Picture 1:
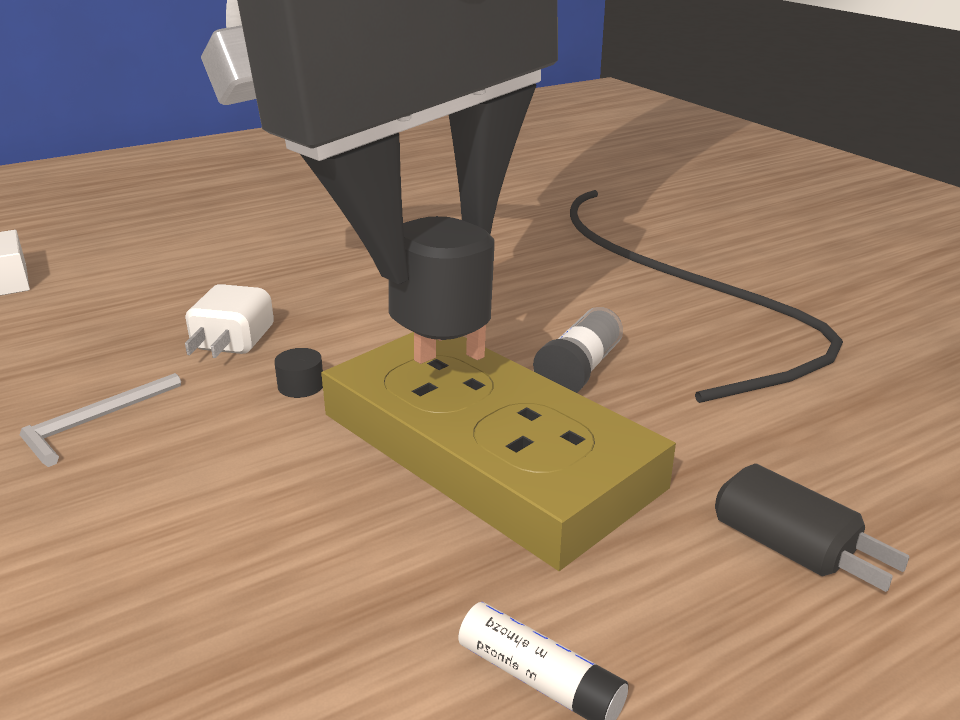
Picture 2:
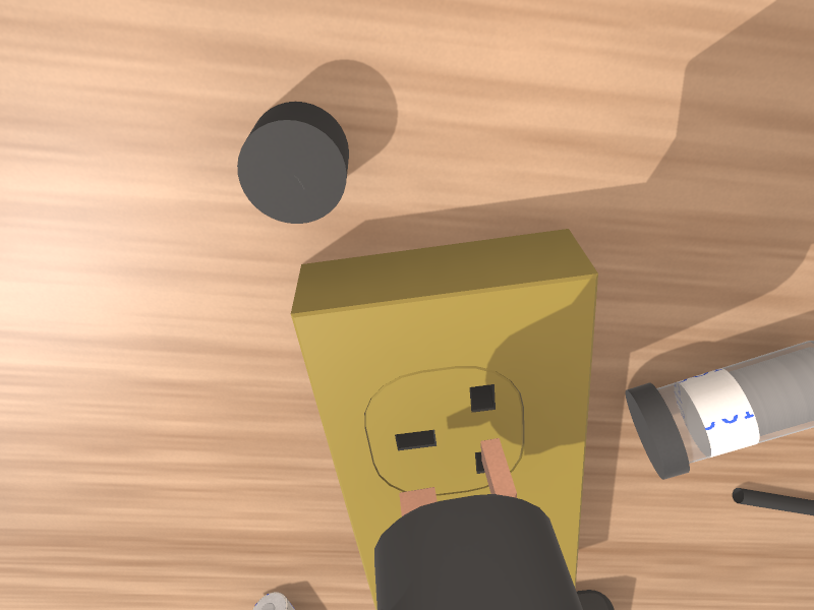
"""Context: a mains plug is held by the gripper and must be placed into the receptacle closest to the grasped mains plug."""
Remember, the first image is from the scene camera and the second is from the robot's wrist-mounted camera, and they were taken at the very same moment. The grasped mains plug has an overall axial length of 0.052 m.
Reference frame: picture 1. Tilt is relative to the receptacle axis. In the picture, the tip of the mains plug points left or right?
left
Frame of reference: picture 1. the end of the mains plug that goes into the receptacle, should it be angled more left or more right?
right
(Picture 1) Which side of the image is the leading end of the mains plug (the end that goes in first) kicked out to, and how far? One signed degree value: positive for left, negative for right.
2.3°
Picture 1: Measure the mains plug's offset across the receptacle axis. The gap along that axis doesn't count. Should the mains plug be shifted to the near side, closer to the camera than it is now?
No
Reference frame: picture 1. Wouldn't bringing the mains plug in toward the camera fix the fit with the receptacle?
No
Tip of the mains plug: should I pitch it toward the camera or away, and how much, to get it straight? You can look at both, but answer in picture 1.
Away, 2.0°
